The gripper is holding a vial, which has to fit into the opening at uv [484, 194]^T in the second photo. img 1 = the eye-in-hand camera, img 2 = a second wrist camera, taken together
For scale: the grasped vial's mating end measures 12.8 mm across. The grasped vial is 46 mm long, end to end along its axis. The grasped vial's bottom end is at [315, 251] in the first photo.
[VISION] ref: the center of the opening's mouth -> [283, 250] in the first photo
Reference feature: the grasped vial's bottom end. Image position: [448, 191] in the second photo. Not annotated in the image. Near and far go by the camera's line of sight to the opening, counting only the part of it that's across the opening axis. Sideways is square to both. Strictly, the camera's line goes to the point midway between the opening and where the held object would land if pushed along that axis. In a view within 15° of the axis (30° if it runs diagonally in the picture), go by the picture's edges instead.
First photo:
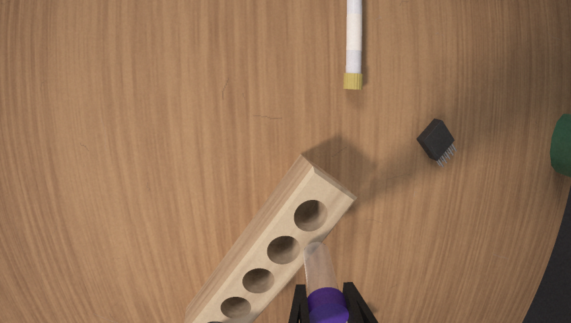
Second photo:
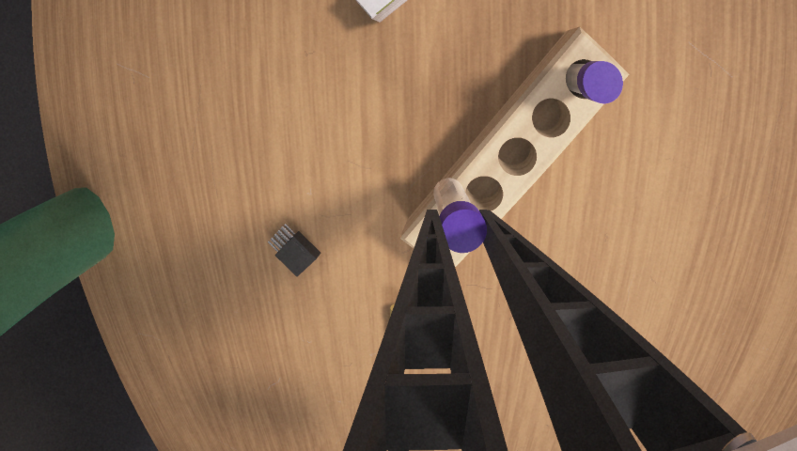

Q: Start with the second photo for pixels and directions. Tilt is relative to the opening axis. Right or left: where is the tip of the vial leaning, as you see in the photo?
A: left

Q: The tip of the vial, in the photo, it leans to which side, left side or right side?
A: left

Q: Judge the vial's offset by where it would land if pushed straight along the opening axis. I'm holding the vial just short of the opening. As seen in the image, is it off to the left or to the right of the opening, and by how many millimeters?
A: To the left, 15.6 mm

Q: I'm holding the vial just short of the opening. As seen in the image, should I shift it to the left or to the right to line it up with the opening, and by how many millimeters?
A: To the right, 15.6 mm

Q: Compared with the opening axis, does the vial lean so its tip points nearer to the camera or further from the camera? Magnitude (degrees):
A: 1 degree further

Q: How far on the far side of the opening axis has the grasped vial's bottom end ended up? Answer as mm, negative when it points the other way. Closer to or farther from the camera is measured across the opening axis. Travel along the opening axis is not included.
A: -1.3
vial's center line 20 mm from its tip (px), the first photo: [320, 276]
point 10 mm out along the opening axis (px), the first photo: [287, 261]
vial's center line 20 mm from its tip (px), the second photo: [454, 206]
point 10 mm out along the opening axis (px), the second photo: [484, 201]
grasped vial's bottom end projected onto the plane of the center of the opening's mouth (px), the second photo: [448, 190]
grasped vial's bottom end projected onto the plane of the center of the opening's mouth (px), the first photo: [314, 249]
